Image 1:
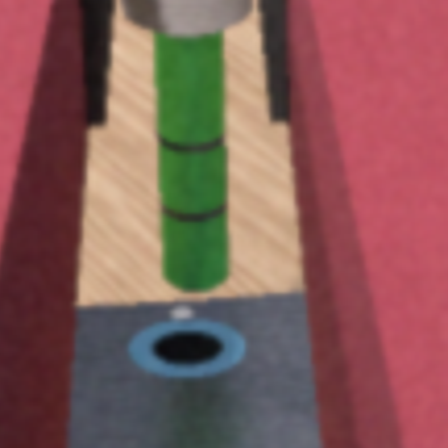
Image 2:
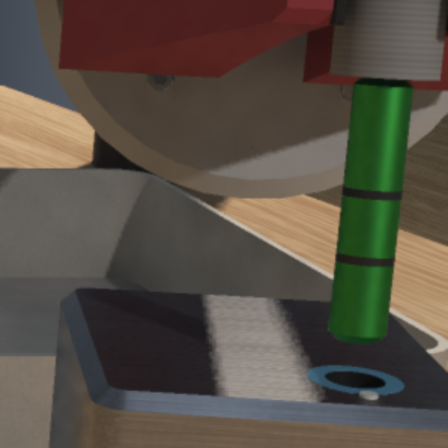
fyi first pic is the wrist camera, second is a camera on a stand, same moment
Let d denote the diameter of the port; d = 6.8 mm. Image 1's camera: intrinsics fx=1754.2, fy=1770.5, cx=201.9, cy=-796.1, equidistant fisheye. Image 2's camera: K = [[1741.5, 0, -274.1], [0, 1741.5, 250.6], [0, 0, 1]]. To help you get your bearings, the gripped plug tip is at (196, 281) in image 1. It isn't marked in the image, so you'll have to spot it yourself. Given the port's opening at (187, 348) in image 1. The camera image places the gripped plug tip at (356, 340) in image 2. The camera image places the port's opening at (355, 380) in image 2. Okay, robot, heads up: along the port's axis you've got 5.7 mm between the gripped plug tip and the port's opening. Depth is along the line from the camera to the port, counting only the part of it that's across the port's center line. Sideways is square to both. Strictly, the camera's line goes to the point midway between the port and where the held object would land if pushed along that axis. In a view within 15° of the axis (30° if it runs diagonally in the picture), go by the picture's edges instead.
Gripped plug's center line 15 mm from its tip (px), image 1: (192, 150)
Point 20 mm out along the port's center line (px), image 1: (181, 165)
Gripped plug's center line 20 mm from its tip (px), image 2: (374, 166)
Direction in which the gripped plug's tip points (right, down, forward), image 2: [-0.05, 0.99, 0.15]
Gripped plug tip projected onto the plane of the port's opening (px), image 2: (350, 387)
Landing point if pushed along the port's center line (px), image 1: (198, 330)
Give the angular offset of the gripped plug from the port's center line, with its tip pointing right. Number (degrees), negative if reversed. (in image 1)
0
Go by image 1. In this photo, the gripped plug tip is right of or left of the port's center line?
Right
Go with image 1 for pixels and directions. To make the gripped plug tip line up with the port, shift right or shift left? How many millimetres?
1.0 mm left
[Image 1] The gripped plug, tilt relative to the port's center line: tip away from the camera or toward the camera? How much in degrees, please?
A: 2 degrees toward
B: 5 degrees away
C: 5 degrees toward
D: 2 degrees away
B
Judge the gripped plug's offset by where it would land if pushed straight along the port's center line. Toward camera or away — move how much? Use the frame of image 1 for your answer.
3.3 mm toward the camera.
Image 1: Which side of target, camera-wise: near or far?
Far.
